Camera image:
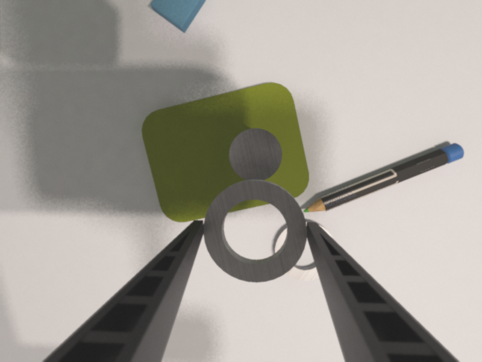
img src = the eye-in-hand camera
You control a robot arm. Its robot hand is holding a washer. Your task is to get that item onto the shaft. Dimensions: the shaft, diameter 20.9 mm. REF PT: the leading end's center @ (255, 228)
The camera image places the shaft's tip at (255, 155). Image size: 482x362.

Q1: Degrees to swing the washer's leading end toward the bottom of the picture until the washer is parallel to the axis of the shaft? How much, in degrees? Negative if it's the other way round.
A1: 0

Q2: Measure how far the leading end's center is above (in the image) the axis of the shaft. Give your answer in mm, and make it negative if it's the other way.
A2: -24.8

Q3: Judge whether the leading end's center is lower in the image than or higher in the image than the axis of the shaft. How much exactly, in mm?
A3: lower, 24.8 mm

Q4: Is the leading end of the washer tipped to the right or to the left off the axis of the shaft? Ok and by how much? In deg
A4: right, 3°

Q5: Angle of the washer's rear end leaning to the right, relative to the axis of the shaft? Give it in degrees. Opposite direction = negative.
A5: -3

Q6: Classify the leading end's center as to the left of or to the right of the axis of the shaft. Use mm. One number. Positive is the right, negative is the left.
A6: 0.0

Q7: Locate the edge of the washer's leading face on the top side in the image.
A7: (255, 179)

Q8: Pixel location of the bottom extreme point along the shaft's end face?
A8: (255, 181)

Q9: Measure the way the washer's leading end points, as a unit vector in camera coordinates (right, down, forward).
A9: [0.10, -0.09, 0.99]

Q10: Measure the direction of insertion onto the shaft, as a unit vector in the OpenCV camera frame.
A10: [0.05, -0.10, 0.99]

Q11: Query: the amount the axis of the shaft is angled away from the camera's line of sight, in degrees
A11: 1°

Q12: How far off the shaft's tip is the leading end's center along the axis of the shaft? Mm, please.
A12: Unclear when looking along the axis: about 8 to 21 mm. A side view would help.

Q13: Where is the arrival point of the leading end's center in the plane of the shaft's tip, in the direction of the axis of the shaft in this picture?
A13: (255, 217)

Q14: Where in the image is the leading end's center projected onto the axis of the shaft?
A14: (255, 155)
